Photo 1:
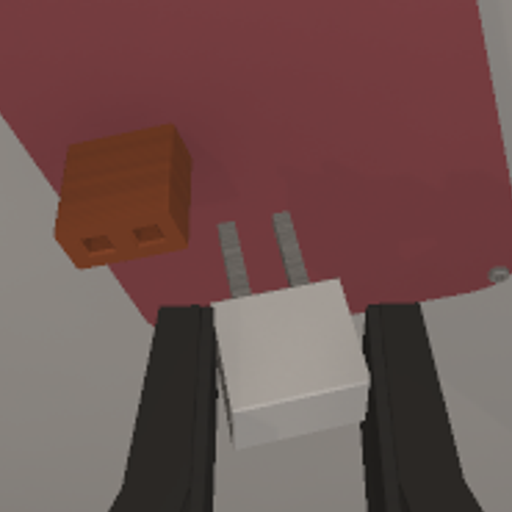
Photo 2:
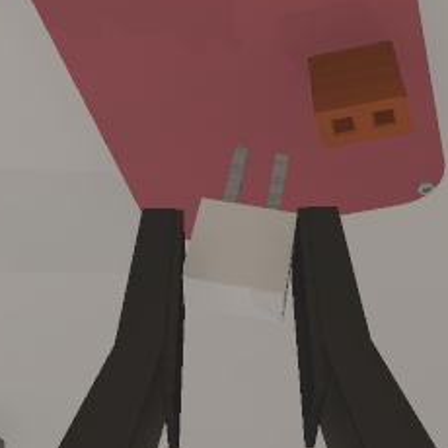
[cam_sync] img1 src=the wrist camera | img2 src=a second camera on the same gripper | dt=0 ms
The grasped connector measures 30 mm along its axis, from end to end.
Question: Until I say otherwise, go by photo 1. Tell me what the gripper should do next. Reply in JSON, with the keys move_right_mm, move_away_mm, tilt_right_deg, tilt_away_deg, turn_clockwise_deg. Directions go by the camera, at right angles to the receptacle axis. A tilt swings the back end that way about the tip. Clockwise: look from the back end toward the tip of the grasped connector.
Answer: {"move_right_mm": -19.1, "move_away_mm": 8.2, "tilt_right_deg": -10, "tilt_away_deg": 5, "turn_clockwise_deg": -16}
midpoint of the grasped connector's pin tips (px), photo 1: (253, 222)
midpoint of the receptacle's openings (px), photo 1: (121, 241)
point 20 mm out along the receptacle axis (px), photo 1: (108, 369)
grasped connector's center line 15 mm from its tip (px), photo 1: (275, 311)
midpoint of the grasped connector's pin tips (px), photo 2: (262, 154)
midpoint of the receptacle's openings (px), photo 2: (364, 122)
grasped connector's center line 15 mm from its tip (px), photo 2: (248, 220)
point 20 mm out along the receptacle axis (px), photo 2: (380, 207)
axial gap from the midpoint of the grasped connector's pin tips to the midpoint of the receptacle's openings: 2.2 mm
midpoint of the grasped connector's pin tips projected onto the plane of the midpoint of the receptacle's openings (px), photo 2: (261, 146)
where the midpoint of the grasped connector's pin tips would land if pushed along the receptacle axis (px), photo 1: (253, 210)
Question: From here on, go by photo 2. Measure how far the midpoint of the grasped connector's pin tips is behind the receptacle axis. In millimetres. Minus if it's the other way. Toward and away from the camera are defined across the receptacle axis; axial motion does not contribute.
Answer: 3.8
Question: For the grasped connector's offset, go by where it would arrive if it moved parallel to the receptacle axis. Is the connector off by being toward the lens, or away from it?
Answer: Away from the lens, 3.8 mm.
